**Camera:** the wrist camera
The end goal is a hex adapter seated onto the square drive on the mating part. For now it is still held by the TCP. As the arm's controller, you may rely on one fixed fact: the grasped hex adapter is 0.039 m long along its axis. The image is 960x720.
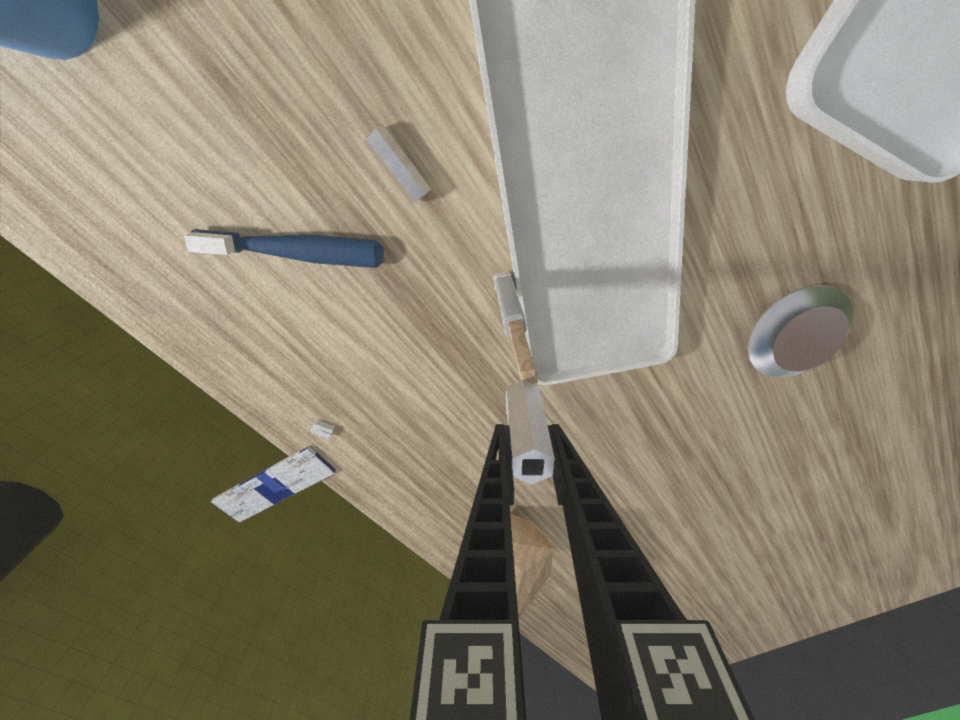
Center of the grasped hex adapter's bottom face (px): (522, 394)
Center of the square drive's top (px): (529, 378)
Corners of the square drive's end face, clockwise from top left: (521, 374), (535, 371), (537, 383), (523, 385)
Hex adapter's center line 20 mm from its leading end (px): (526, 427)
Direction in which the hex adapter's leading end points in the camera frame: [0.00, -0.49, 0.87]
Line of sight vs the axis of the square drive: 33°
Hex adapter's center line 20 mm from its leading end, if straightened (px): (529, 427)
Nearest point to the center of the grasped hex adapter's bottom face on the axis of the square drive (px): (529, 380)
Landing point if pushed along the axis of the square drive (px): (521, 392)
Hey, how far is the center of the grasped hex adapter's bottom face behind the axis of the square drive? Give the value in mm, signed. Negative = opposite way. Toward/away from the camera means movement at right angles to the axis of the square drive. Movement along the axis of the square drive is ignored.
5.3
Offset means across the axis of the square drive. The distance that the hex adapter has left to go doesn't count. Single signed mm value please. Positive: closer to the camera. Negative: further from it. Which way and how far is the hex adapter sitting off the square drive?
-5.3
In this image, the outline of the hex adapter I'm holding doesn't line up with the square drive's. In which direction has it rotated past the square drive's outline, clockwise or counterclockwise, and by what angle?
Clockwise, 12°.
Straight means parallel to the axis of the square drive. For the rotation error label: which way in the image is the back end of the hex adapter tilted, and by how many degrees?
Left, 2°
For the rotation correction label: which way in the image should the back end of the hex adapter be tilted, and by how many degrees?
Right, 2°
